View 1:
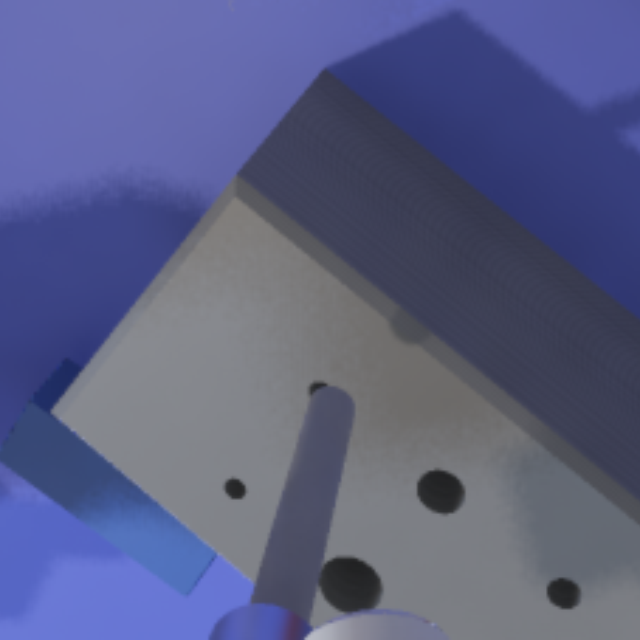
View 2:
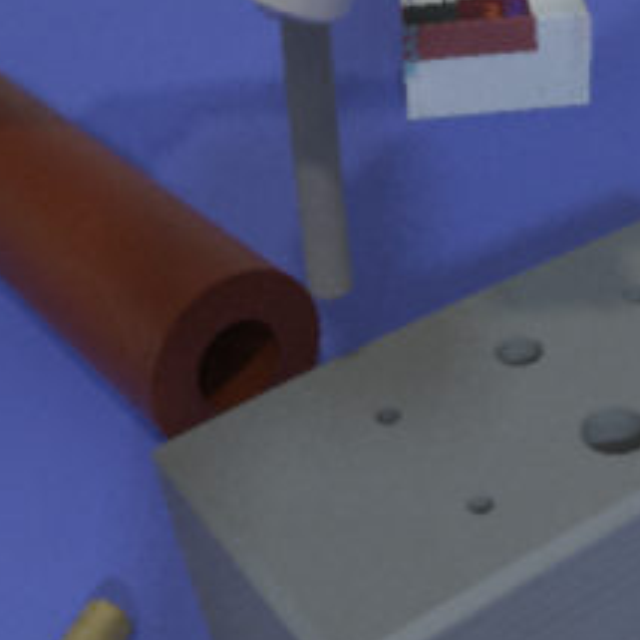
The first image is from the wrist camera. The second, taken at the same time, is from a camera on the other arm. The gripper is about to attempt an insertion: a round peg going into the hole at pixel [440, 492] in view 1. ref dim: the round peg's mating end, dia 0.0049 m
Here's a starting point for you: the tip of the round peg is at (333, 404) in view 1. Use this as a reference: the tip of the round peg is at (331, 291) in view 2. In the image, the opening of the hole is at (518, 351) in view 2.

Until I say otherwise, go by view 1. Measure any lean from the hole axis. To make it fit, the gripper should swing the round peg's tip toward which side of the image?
Right
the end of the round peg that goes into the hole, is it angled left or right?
left
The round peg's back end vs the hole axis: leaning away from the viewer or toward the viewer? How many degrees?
toward, 1°
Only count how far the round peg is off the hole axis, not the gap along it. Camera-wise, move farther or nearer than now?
Farther
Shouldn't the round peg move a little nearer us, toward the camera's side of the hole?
No
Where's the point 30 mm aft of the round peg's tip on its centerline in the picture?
(275, 628)
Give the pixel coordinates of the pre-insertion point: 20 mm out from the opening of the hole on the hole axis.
(416, 624)
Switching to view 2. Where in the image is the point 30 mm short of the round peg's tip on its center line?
(305, 27)
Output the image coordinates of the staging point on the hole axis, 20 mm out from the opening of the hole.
(511, 203)
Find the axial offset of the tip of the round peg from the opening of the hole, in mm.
12.6 mm
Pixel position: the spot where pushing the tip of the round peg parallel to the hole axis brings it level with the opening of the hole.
(345, 382)
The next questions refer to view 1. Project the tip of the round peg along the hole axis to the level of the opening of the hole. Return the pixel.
(356, 341)
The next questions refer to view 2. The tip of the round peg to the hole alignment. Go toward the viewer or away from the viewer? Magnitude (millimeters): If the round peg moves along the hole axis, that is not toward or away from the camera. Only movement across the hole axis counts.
away, 1.9 mm
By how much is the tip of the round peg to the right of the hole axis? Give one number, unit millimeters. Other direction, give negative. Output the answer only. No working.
-20.1
